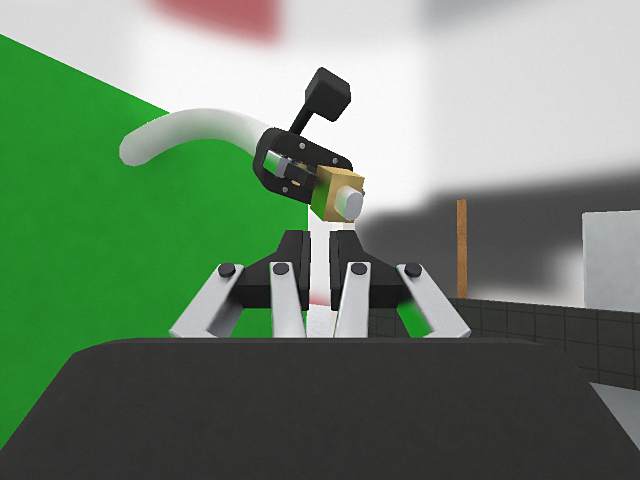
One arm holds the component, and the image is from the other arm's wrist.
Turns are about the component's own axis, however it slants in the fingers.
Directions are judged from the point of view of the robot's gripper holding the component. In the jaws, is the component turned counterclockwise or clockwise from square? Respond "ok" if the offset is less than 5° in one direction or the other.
Clockwise
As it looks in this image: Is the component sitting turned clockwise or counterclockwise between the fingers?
Counterclockwise
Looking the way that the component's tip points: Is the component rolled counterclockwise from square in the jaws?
No
